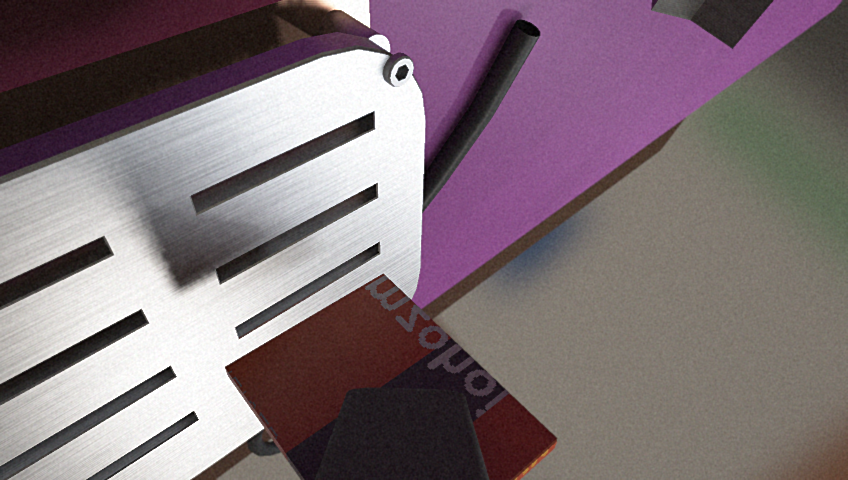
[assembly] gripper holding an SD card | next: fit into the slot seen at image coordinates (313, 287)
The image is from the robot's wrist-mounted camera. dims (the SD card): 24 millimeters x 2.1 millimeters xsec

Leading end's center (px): (309, 320)
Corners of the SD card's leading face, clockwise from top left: (223, 365), (382, 272), (383, 282), (227, 375)
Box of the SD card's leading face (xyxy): [223, 272, 383, 375]
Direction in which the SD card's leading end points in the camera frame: [-0.64, -0.55, 0.54]
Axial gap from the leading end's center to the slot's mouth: 7.4 mm
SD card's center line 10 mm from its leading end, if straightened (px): (355, 372)
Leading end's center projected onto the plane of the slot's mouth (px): (279, 287)
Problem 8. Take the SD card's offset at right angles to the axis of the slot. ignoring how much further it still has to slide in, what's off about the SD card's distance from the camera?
it's too close
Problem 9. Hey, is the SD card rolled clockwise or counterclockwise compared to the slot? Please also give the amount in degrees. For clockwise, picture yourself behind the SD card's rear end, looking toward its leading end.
Clockwise, 1°
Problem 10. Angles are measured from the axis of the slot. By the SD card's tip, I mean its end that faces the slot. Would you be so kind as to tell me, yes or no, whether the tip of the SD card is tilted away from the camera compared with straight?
Yes
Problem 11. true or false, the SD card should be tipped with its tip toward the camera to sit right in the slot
true
